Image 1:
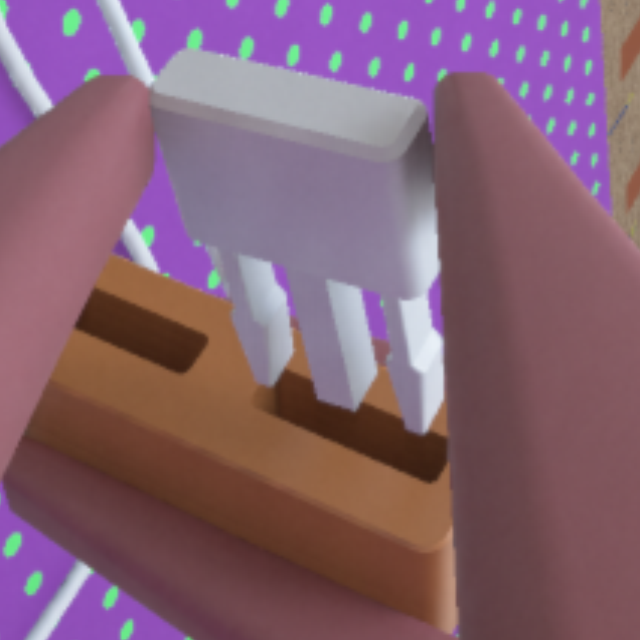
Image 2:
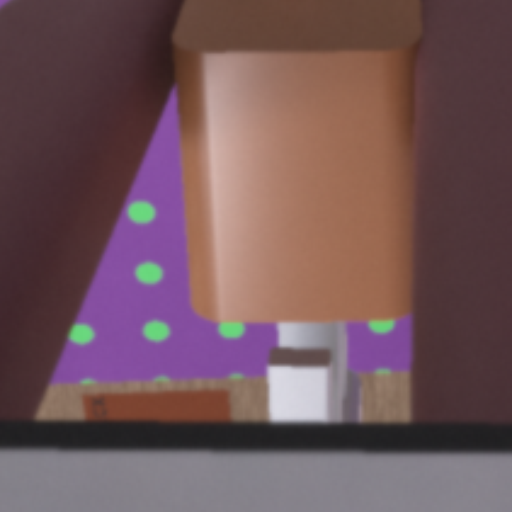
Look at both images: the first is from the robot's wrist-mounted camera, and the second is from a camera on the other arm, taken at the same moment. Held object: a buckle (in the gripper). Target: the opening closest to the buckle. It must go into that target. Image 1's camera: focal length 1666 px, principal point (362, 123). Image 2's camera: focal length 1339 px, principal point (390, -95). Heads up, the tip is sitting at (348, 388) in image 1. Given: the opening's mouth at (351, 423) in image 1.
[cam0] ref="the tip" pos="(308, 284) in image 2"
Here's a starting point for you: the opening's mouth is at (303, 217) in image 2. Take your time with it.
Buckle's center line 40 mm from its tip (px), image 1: (291, 139)
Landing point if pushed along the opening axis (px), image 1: (350, 424)

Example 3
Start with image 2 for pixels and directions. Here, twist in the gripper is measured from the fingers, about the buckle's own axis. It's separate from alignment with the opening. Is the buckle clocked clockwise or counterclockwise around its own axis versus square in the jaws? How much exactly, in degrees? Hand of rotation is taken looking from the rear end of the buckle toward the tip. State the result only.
Clockwise, 25°
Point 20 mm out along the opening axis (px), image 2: (309, 387)
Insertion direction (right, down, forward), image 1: [0.03, 0.68, 0.74]
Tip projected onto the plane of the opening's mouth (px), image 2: (306, 217)

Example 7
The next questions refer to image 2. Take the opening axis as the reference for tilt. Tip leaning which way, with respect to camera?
Toward the camera.
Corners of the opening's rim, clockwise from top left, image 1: (273, 363), (458, 442), (434, 486), (246, 404)
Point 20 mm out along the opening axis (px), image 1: (345, 323)
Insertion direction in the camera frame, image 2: [-0.01, -0.94, -0.33]
